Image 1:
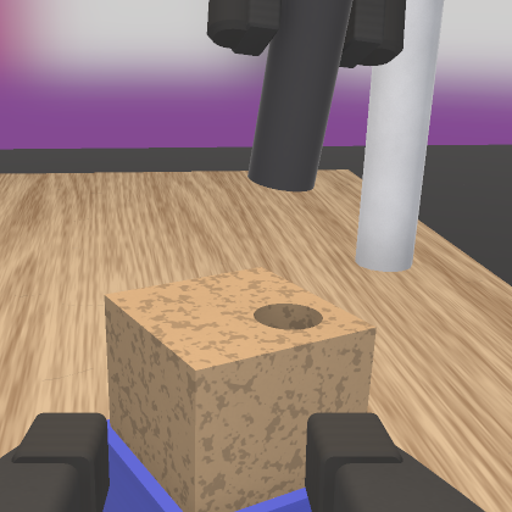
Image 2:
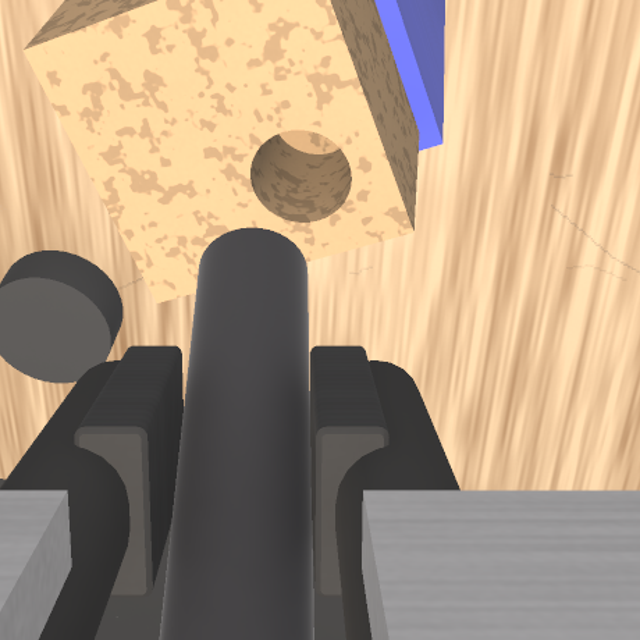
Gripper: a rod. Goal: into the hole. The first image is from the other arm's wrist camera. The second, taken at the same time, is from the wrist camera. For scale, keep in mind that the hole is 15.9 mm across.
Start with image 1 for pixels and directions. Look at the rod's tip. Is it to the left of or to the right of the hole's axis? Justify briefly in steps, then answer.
Leading end at (280, 180), hole at (288, 316)
Gap along the axis ≈ 31.0 mm
Pushed straight in, it lands at (274, 314)
Its miss has a component of 14.2 px left
Scale that way ≈ 4.35 px/mm
Offset = 14.2 / 4.35 = 3.3 mm
So: Left

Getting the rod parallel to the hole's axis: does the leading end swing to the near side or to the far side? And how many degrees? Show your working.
If it were straight, the rod would be seen about 78° from end-on
It's seen about 75° from end-on
Its tail end leans 78 - 75 = 3° to the near side, so its leading end points to the far side
So: Near side, 3 deg

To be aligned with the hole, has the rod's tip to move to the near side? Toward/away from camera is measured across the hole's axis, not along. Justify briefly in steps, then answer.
Image 1: leading end at (280, 180), hole at (288, 316)
Image 2: leading end at (253, 272), hole at (300, 177)
Let g be the gap along the axis, d the offset away from image 1's camera, and s the offset to the right in image 1
s ≈ -3.3 mm
In image 1 it looks 29.0 mm out along the axis: 0.93 g + 0.38 d = 29.0
In image 2 it looks 13.6 mm out along the axis: 0.46 g - 0.89 d + 0.04 s = 13.6
Solving: g = 31.0 mm, d = 0.6 mm
So: Yes

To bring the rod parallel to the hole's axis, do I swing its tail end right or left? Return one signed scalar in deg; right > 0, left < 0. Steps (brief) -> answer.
Leading end at (280, 180)
30 mm back along its center line: (308, 33)
If it were straight, that would be at (288, 31)
The difference has a component of 19.9 px right
At about 5.07 px/mm, that's 19.9 / 5.07 = 3.9 mm
Its tail end leans asin(3.9 / 30) = 7° that way, so its leading end points left
So: -7
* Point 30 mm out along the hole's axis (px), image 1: (295, 186)
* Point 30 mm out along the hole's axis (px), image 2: (276, 279)
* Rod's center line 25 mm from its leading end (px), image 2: (247, 401)
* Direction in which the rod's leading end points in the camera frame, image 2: [0.00, -0.67, 0.75]
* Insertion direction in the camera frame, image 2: [0.11, -0.60, 0.79]
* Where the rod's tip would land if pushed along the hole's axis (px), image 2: (281, 167)

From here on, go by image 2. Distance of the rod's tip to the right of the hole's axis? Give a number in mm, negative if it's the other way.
-3.2
